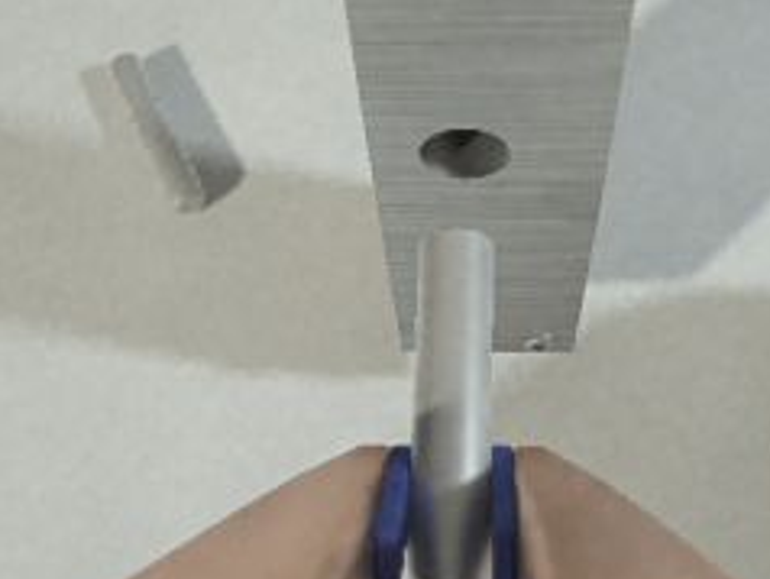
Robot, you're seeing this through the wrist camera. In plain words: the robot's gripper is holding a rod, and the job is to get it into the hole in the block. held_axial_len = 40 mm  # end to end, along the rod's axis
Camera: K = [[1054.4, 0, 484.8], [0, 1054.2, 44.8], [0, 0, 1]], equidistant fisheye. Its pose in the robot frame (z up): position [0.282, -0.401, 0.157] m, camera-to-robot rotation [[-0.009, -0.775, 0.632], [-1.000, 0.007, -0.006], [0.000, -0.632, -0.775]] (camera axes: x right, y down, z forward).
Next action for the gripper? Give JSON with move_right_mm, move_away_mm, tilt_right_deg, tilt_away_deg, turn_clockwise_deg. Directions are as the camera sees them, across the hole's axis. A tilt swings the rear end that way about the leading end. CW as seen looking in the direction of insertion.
{"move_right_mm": 0.7, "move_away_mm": 0.3, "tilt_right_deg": 0, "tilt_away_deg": 0, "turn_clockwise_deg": 0}
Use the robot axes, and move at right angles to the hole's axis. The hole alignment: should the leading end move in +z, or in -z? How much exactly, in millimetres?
-z, 0.4 mm
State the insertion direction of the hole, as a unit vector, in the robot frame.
[1.00, -0.01, 0.00]
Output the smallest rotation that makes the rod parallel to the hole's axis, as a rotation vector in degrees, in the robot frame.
[0, 0, 0]
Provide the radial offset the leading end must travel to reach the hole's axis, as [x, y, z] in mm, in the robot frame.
[0.0, -0.7, -0.4]
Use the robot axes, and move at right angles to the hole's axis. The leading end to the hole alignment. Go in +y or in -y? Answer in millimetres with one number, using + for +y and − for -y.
-0.7
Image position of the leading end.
(456, 236)
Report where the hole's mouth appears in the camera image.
(464, 154)
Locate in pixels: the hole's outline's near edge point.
(465, 128)
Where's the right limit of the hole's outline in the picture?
(510, 155)
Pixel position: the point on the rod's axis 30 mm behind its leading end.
(449, 518)
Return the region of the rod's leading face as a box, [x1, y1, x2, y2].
[431, 224, 481, 247]
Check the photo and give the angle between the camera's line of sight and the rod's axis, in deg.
61°
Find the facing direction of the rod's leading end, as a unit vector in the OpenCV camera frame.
[0.01, -0.77, 0.63]
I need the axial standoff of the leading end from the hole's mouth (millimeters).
10.4 mm
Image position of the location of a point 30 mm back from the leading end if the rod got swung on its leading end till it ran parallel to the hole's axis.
(451, 518)
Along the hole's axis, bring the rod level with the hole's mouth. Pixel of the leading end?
(458, 152)
